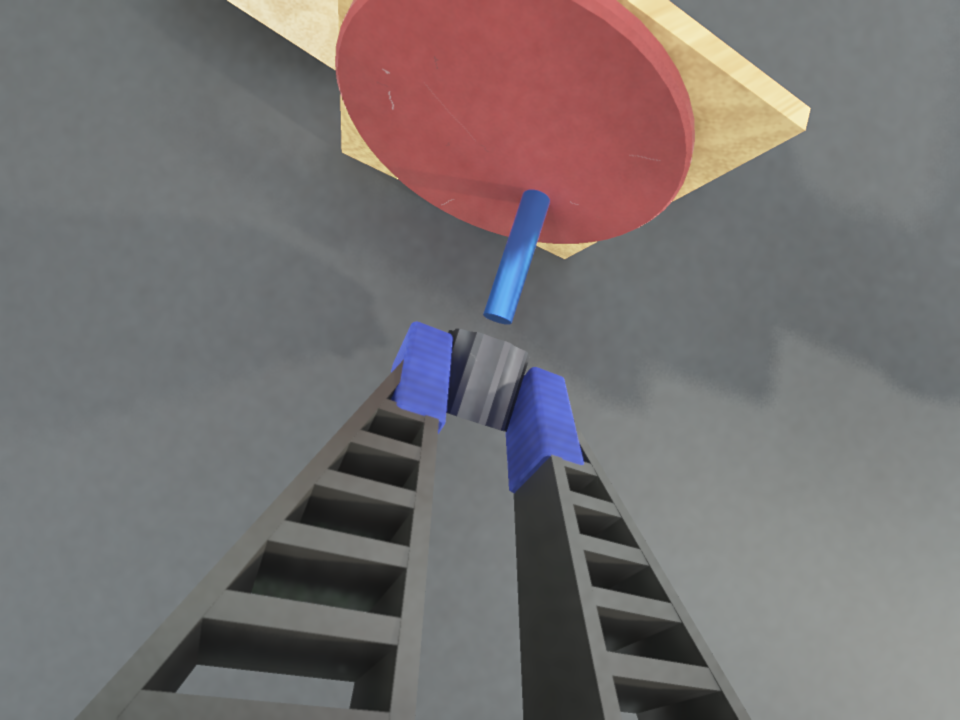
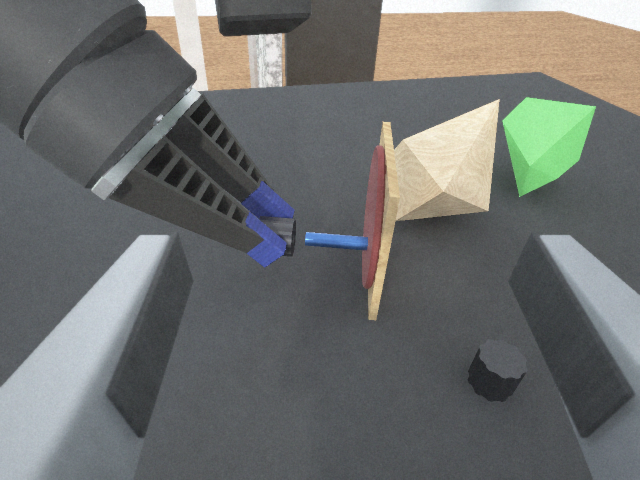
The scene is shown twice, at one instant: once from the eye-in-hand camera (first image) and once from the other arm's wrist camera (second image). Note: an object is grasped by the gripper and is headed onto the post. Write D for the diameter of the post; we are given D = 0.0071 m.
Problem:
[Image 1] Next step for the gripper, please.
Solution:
It's lined up and straight, so slide it straight on.

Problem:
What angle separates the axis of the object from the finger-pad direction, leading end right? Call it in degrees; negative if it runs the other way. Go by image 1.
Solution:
0
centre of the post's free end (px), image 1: (497, 319)
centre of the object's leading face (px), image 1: (489, 344)
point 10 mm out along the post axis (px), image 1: (484, 358)
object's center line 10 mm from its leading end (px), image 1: (476, 384)
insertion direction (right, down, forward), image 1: [0.31, -0.94, 0.13]
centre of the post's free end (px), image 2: (305, 238)
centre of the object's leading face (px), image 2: (293, 237)
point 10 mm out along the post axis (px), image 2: (286, 237)
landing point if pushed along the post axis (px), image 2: (305, 238)
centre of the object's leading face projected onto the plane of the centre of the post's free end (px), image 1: (497, 319)
